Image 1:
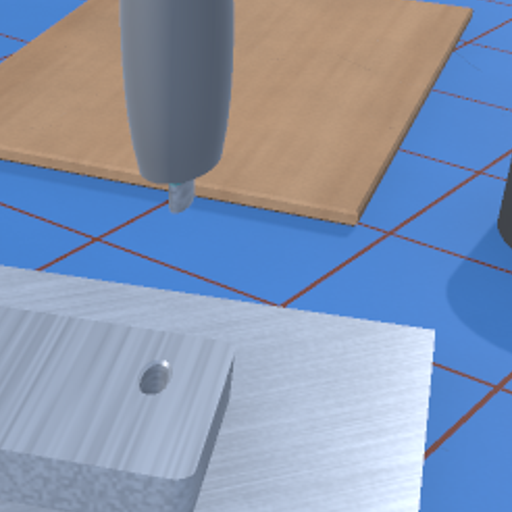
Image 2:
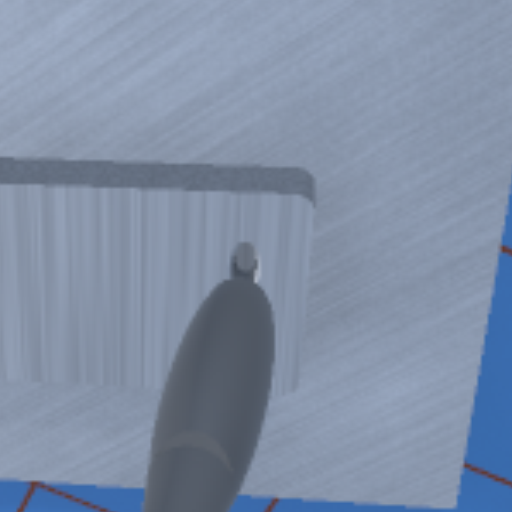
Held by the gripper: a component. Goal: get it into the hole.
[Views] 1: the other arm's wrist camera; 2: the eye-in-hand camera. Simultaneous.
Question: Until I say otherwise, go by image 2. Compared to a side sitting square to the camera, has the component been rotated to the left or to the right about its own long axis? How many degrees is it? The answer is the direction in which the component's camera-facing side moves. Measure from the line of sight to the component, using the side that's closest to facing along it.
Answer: left, 6 degrees
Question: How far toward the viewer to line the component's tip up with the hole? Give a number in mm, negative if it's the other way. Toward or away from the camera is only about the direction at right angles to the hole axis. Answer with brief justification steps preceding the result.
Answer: Image 2: leading end at (242, 306), hole at (244, 268)
Image 1: leading end at (181, 202), hole at (154, 376)
Let g be the gap along the axis, d the offset away from image 2's camera, and s the offset to the right in image 2
s ≈ 0.2 mm
In image 2 it looks 4.8 mm out along the axis: 0.54 g + 0.84 d = 4.8
In image 1 it looks 21.7 mm out along the axis: 0.86 g - 0.5 d - 0.1 s = 21.7
Solving: g = 20.8 mm, d = -7.7 mm
=> -7.7
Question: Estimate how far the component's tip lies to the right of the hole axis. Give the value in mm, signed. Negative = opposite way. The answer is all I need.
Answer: +0.2
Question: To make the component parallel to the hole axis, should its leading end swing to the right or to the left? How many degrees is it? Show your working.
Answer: Leading end at (242, 306)
30 mm back along its center line: (200, 449)
If it were straight, that would be at (228, 453)
The difference has a component of 27.9 px to the left
At about 8.9 px/mm, that's 27.9 / 8.9 = 3.1 mm
Its back end leans asin(3.1 / 30) = 6° that way, so its leading end points to the right
=> left, 6 degrees
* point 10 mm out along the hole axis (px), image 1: (160, 307)
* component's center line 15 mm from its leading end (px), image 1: (179, 83)
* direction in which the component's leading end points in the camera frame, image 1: [0.07, 0.84, 0.53]
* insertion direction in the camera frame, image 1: [-0.03, 0.83, 0.56]
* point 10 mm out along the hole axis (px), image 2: (240, 308)
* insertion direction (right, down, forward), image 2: [0.17, -0.64, 0.75]
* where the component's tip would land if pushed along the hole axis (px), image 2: (249, 222)
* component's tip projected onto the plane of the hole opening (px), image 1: (169, 349)
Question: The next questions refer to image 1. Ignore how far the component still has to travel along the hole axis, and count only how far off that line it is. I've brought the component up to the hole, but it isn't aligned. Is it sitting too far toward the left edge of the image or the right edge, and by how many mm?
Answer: The right edge, 1.6 mm
